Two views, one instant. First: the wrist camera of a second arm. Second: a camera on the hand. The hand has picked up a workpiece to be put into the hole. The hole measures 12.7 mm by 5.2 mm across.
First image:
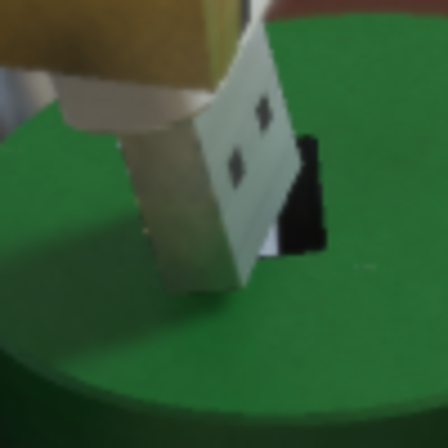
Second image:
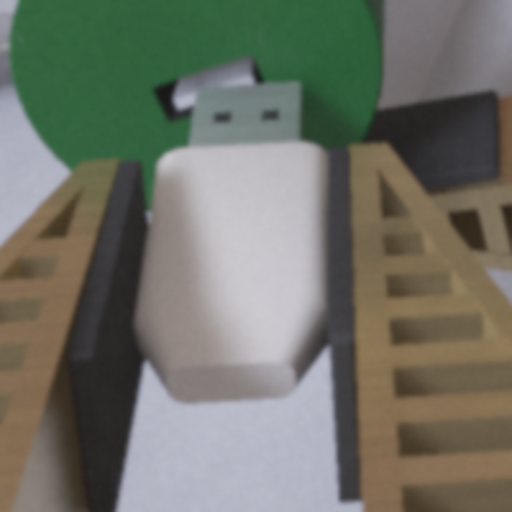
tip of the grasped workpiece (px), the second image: (250, 98)
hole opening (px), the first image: (276, 195)
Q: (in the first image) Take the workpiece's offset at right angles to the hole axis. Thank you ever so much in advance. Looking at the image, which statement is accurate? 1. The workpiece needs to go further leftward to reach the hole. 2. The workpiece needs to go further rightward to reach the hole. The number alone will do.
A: 2
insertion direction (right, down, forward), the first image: [0.01, 0.91, 0.41]
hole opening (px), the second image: (210, 89)
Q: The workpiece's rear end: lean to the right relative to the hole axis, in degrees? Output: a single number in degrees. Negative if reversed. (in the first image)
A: -9.1
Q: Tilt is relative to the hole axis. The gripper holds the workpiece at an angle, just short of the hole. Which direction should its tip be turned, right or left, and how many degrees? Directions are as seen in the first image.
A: Left, 9.1 degrees
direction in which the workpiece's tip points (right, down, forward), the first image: [0.17, 0.89, 0.43]
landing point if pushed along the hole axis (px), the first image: (237, 238)
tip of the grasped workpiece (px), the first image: (236, 229)
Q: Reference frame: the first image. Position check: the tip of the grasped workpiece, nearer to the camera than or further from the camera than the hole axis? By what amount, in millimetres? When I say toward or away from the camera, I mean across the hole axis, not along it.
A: nearer, 4 mm
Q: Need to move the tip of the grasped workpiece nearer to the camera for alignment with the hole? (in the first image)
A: no
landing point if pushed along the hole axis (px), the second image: (251, 95)
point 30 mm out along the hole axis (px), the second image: (170, 255)
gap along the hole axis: 1 mm
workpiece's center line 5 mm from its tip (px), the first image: (214, 153)
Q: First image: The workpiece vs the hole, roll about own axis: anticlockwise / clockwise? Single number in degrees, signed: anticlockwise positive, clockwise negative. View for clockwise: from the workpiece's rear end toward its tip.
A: -18.3
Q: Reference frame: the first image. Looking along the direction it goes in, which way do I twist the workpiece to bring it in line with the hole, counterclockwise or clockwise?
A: Twist it 18.3° counterclockwise.
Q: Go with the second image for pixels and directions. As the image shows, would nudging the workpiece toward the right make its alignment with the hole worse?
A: Yes
